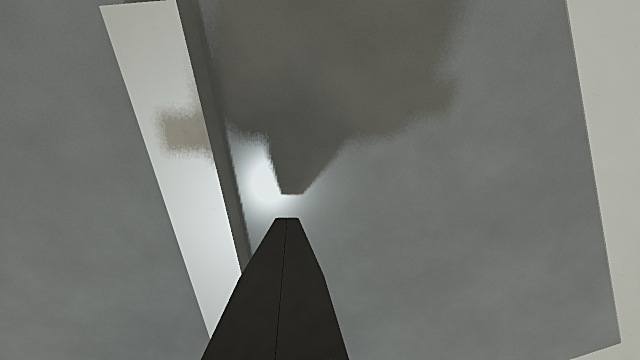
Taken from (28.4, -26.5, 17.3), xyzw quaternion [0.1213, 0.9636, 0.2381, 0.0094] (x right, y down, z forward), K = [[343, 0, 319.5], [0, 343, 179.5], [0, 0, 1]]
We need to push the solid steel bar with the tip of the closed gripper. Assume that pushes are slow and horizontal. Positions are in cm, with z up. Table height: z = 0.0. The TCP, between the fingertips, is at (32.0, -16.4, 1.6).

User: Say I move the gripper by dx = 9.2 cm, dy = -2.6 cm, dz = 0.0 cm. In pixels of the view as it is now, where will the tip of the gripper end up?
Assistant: (108, 219)

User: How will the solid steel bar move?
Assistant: It slides, and turns counterclockwise by about 30° (seen from above).

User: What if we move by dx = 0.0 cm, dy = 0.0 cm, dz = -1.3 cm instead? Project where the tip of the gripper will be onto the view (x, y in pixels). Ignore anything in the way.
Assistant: (288, 206)

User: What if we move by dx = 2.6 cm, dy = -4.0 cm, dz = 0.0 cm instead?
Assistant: (213, 166)

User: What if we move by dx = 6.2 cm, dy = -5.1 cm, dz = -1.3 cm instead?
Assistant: (147, 153)

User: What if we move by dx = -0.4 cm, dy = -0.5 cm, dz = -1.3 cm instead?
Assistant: (292, 197)
